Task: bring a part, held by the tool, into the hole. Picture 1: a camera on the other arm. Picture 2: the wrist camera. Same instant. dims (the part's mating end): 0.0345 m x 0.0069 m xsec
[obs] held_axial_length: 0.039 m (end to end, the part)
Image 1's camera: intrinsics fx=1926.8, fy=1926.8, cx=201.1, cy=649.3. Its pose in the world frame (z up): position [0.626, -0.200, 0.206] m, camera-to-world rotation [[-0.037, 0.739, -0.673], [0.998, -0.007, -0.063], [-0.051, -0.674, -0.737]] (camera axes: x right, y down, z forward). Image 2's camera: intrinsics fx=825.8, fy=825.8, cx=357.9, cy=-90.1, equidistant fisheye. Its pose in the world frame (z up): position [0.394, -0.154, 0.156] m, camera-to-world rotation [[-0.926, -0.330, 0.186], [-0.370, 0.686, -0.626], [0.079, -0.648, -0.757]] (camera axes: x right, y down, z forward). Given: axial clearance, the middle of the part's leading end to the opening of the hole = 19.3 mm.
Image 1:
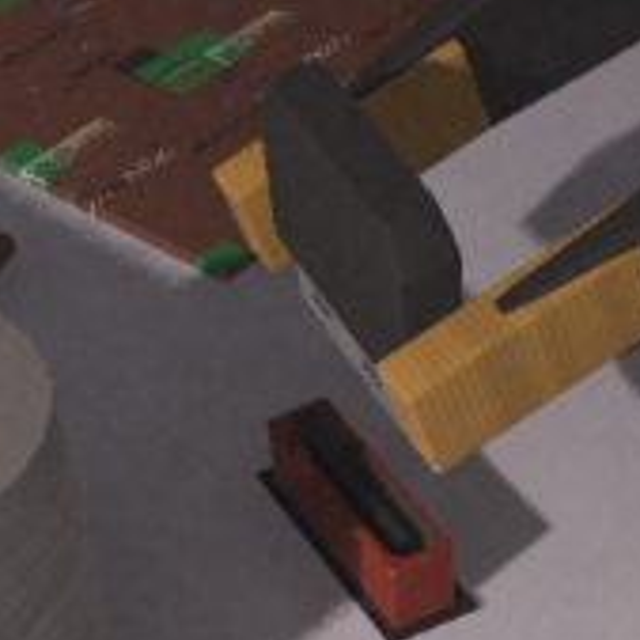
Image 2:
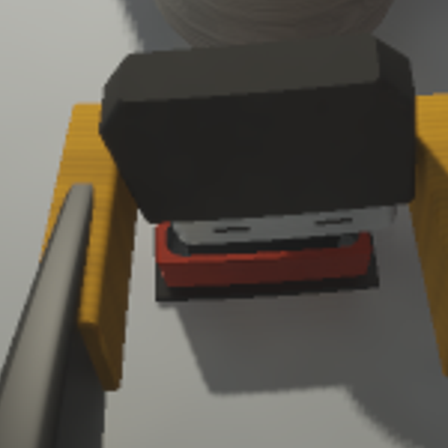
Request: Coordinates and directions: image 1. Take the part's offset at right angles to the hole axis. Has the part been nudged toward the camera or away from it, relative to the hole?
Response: Away from it
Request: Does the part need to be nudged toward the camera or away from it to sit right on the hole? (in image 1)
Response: Toward it
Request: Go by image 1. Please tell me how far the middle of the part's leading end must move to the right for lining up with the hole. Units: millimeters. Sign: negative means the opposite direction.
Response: -3.5
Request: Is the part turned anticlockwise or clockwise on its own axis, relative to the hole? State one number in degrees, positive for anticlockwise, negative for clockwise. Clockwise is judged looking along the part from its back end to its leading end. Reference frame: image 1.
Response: -2
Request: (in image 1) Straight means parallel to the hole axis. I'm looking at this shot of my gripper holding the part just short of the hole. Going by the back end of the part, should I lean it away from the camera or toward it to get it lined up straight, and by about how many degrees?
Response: Away from the camera, 7°
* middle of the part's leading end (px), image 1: (371, 351)
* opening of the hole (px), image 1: (356, 480)
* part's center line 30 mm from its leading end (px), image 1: (356, 194)
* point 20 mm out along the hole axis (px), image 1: (348, 377)
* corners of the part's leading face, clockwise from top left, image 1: (294, 286), (336, 267), (453, 421), (409, 442)
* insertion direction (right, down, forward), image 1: [0.12, 0.64, 0.76]
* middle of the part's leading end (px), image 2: (285, 219)
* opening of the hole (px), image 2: (262, 233)
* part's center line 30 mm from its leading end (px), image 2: (257, 112)
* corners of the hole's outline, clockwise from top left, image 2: (165, 219), (357, 208), (362, 245), (166, 256)
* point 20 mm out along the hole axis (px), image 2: (259, 186)
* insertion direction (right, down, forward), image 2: [-0.07, 0.70, 0.71]
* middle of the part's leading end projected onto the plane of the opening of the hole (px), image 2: (285, 262)
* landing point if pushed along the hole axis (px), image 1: (378, 450)
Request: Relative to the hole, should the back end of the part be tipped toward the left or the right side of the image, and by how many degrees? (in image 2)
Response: Toward the right side, 6 degrees
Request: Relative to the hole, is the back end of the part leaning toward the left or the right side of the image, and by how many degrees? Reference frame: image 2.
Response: Toward the left side, 6 degrees
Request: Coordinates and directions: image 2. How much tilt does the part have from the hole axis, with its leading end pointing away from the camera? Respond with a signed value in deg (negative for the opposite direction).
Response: -4
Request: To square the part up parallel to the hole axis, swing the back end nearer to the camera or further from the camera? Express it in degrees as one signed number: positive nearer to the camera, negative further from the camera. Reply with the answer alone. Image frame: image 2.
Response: +4
